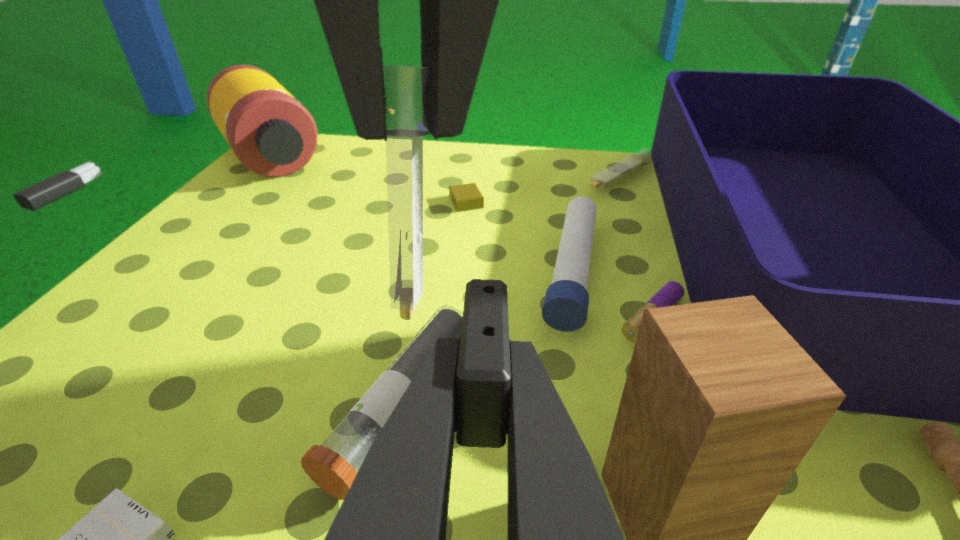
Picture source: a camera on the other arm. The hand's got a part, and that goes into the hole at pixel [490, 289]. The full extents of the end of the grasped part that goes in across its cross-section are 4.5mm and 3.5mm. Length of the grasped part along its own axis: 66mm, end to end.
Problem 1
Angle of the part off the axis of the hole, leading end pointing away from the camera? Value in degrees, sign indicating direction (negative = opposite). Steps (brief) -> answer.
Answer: If it were straight, the part would be seen about 57° from end-on
It's seen about 62° from end-on
Its tail end leans 62 - 57 = 5° farther from the camera, so its leading end points closer to the camera
Final answer: -5
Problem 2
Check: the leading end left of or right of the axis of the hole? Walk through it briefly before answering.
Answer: Leading end at (407, 316), hole at (490, 289)
Gap along the axis ≈ 0.3 mm
Pushed straight in, it lands at (407, 317)
Its miss has a component of 82.0 px left
Scale that way ≈ 3.32 px/mm
Offset = 82.0 / 3.32 = 24.7 mm
Final answer: left
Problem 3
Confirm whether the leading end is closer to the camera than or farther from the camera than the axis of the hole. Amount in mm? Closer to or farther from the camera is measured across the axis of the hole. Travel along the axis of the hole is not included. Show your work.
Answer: Leading end at (407, 316), hole at (490, 289)
Gap along the axis ≈ 0.3 mm
Pushed straight in, it lands at (407, 317)
Its miss has a component of 27.6 px closer to the camera
Scale that way ≈ 1.72 px/mm
Offset = 27.6 / 1.72 = 16.0 mm
Final answer: 16.0 mm closer
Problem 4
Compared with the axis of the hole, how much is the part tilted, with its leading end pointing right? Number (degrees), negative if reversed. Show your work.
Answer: Leading end at (407, 316)
50 mm back along its center line: (405, 137)
If it were straight, that would be at (400, 141)
The difference has a component of 3.5 px right
At about 4.12 px/mm, that's 3.5 / 4.12 = 0.8 mm
Its tail end leans asin(0.8 / 50) = 1° that way, so its leading end points left
Final answer: -1
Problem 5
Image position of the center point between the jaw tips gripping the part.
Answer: (406, 132)
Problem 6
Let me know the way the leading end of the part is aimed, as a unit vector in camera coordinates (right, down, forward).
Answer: [-0.04, 0.92, 0.38]
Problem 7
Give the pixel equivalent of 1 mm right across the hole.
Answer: 3.1
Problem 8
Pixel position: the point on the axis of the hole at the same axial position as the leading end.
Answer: (490, 288)
